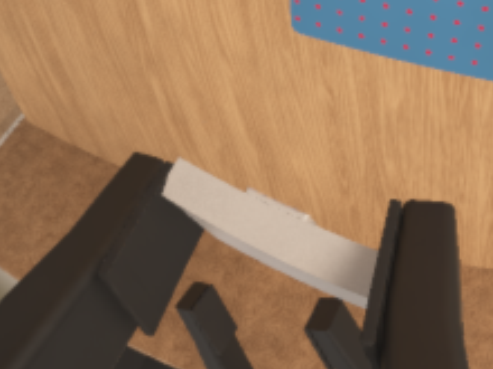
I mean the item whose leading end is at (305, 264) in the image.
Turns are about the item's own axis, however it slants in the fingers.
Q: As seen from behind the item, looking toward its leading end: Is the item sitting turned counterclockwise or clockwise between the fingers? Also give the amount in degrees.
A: Clockwise, 15.3 deg
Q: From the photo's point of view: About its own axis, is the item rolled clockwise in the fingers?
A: Yes
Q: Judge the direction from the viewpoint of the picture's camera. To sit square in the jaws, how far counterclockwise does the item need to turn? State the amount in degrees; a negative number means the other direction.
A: 15.3
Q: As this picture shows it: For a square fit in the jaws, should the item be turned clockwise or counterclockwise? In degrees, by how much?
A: Counterclockwise, 15.3 deg
